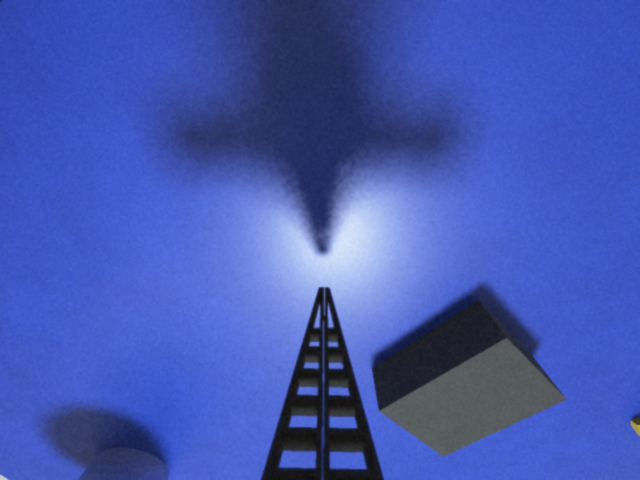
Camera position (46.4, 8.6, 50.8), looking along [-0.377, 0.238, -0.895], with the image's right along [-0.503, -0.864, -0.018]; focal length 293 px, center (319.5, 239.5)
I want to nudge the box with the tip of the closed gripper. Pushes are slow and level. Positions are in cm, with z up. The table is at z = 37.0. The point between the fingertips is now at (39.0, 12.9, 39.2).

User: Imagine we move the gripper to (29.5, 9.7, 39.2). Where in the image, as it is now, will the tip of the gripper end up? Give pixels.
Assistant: (454, 386)

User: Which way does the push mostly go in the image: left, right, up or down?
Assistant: right

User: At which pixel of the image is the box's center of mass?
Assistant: (460, 382)

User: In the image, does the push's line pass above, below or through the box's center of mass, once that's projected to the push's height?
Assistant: Through it

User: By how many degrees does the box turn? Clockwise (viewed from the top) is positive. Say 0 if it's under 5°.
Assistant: 0

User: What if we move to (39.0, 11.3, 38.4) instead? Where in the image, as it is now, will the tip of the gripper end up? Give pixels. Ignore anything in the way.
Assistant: (352, 267)

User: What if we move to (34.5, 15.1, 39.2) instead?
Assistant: (330, 365)

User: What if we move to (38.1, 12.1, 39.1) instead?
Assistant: (347, 297)

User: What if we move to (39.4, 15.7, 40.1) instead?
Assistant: (268, 321)
